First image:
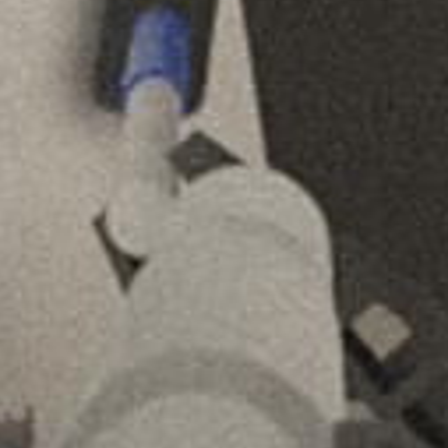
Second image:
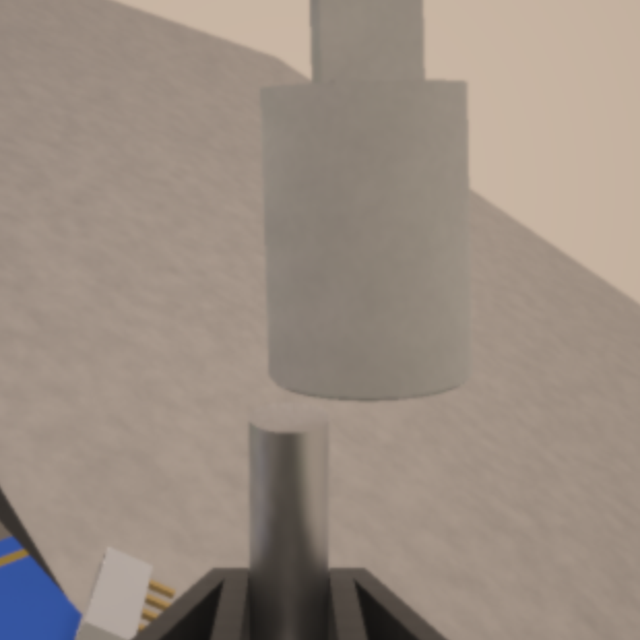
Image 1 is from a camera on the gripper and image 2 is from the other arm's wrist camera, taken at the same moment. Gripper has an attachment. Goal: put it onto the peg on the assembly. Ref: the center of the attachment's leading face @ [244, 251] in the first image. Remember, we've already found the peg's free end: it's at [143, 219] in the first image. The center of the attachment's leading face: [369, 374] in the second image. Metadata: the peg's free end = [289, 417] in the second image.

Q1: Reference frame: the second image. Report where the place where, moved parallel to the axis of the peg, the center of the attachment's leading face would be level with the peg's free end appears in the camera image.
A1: [368, 451]

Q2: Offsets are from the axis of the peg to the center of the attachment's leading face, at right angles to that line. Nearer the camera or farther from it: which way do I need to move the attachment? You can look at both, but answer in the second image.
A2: Farther from it.

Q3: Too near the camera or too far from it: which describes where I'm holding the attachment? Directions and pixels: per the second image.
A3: Too near the camera.

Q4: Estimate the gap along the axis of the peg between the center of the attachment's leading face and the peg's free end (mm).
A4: 7 mm

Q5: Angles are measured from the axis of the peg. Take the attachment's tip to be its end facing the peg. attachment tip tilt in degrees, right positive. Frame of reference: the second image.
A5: 1.8

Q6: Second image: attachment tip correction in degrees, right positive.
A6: -1.8

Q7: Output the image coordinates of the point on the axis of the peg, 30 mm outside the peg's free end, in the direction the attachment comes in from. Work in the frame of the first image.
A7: [135, 303]

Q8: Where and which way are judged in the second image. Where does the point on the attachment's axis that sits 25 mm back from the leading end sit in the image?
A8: [362, 82]

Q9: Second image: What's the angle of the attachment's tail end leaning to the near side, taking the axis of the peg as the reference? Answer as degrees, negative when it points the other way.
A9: -4.6

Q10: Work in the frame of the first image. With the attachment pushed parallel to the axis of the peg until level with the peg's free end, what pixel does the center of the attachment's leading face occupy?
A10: [241, 233]

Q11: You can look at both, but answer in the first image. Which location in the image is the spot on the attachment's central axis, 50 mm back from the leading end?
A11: [218, 403]

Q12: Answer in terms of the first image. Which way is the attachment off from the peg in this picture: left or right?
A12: right

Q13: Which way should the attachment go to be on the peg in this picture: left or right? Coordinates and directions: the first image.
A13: left

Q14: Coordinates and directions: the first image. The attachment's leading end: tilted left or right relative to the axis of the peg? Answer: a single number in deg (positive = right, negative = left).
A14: +4.3
